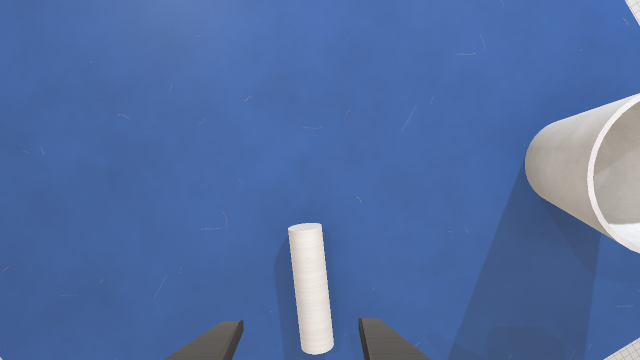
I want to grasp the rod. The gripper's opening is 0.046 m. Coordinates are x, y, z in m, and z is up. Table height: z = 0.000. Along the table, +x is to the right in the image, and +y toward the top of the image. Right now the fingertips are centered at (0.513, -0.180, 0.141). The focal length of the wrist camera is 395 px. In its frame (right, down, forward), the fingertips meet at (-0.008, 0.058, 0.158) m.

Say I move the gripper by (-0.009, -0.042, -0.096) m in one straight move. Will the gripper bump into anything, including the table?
No

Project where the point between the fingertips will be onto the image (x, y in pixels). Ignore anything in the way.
(294, 316)

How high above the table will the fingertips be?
0.045 m

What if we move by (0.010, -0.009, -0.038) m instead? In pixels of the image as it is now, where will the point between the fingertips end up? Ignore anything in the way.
(325, 305)

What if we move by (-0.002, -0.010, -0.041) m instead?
(301, 306)

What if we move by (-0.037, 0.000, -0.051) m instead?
(235, 279)

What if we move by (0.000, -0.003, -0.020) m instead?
(303, 309)
